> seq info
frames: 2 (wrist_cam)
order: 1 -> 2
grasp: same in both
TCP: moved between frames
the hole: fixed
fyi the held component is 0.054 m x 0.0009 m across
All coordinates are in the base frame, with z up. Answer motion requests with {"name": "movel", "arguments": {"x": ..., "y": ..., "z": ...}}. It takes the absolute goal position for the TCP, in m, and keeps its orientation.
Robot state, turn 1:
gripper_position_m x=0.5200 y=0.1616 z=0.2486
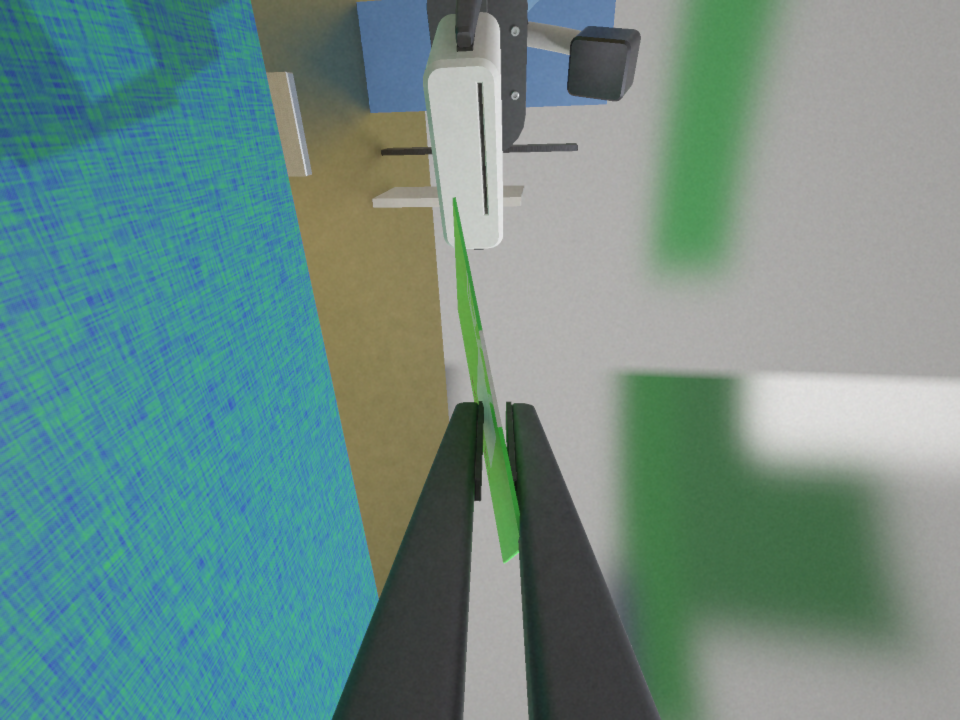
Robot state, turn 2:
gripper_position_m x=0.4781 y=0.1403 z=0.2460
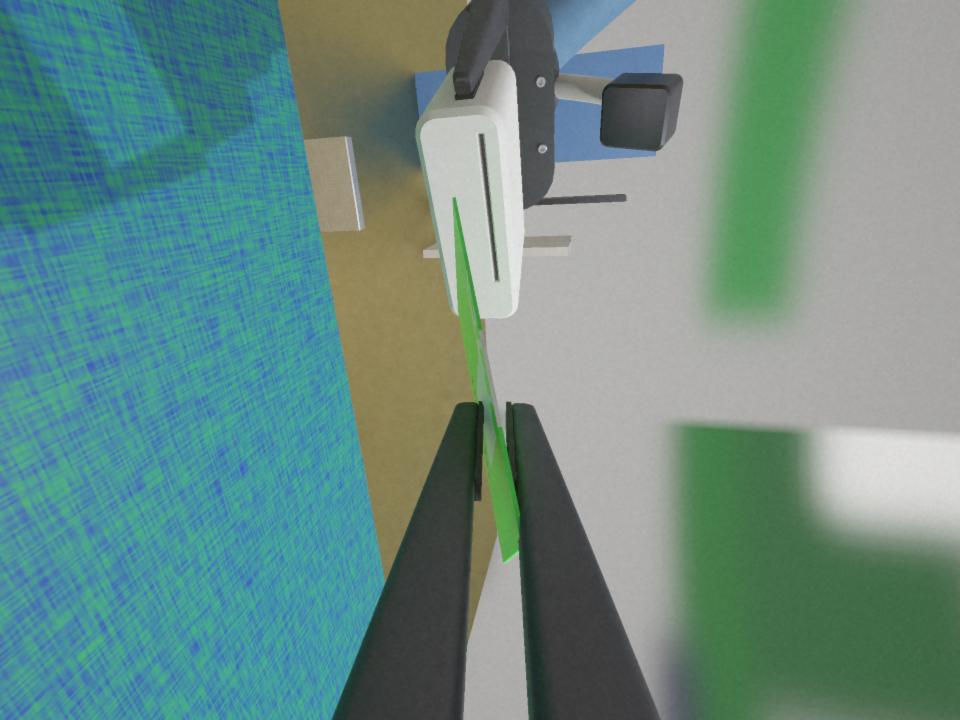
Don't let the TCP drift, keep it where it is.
{"name": "movel", "arguments": {"x": 0.4781, "y": 0.1403, "z": 0.2460}}
